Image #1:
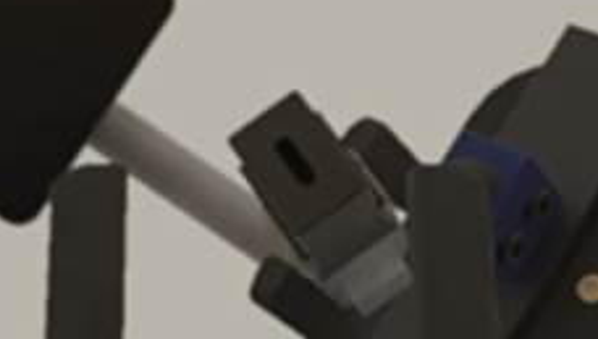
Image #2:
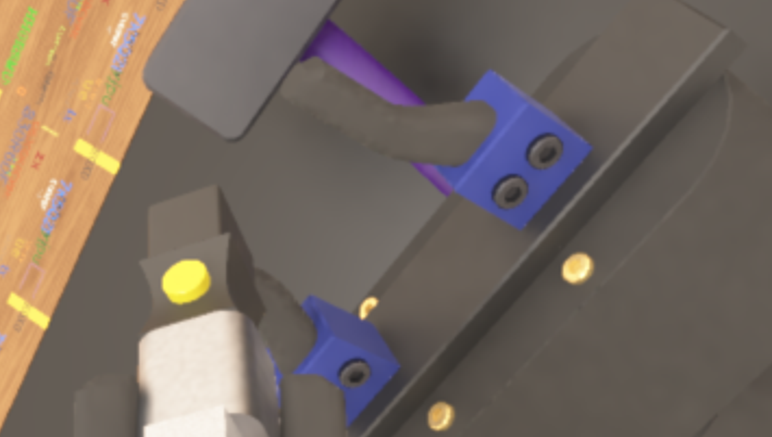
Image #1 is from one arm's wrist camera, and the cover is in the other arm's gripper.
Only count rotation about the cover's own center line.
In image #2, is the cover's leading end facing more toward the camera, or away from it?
away
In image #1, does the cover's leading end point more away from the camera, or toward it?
toward
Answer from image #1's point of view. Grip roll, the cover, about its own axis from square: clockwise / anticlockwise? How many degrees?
clockwise, 23 degrees
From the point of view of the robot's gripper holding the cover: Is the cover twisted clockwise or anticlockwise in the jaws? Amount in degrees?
anticlockwise, 23 degrees
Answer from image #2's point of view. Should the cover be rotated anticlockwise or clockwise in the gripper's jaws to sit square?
clockwise
